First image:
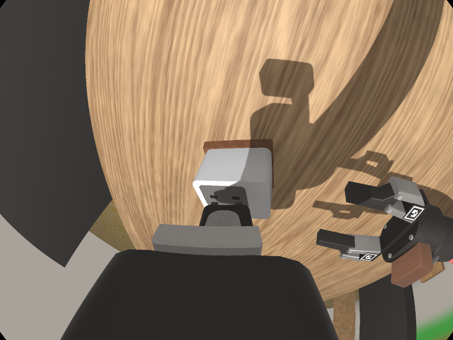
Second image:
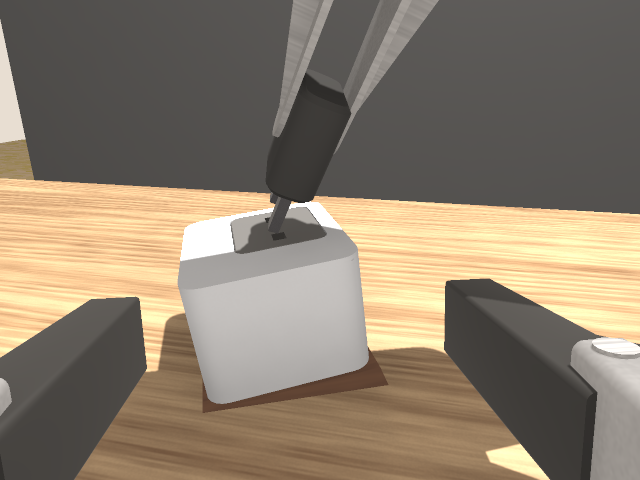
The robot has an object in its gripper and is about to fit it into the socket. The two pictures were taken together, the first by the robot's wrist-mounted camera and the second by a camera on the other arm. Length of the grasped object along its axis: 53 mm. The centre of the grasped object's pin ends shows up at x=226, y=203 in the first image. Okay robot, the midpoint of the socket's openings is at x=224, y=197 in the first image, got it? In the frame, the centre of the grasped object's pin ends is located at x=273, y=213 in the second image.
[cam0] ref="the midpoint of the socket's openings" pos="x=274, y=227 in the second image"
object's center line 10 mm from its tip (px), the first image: x=226, y=209
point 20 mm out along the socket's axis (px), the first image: x=219, y=215
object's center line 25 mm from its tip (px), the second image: x=296, y=158
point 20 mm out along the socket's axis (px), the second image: x=266, y=179
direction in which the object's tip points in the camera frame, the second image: [-0.38, 0.79, 0.48]
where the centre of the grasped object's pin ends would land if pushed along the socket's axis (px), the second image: x=276, y=230
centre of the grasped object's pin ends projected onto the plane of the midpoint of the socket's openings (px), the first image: x=228, y=197
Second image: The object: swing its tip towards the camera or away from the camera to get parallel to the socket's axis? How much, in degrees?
15.0° towards
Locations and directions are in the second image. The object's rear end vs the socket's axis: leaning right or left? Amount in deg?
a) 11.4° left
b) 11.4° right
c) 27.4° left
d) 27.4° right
d
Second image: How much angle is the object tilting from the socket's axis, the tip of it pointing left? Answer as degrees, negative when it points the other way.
27.4
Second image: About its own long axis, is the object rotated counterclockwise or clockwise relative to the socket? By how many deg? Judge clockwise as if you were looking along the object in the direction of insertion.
8.1° clockwise
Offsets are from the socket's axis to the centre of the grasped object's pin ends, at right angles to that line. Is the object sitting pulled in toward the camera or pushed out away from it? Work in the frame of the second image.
Pulled in toward the camera, 4 mm.
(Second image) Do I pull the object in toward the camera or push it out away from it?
Push it out away from the camera, 4 mm.
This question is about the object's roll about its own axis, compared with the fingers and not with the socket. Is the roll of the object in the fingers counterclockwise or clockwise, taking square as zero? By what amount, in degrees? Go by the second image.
0.0°
